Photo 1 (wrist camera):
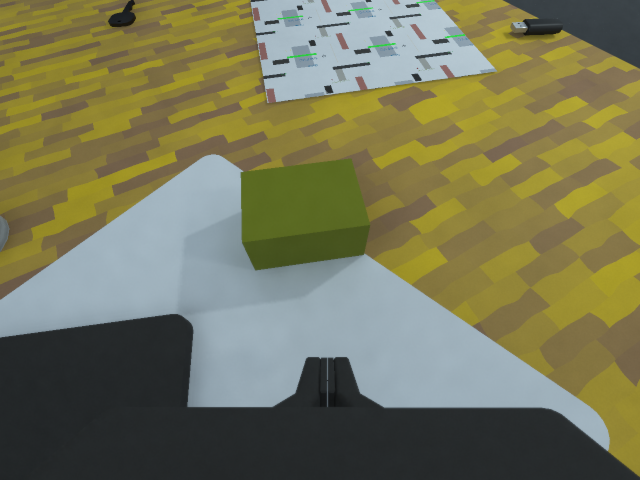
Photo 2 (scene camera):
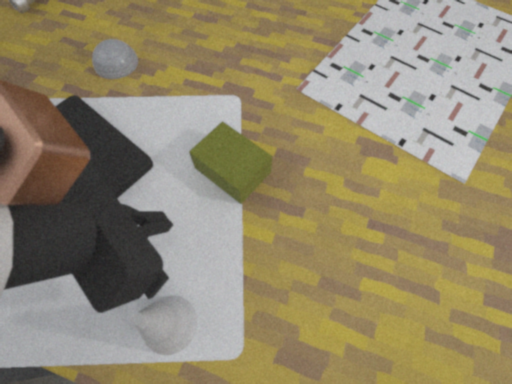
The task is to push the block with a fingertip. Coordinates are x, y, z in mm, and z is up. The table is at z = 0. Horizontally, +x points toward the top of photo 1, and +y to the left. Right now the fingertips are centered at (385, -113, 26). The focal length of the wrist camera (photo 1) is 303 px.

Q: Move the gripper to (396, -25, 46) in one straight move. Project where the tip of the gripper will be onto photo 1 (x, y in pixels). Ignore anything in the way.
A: (92, 332)

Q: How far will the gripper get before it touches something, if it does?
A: All the way

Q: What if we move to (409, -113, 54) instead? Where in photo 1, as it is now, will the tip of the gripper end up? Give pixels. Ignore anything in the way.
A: (326, 288)
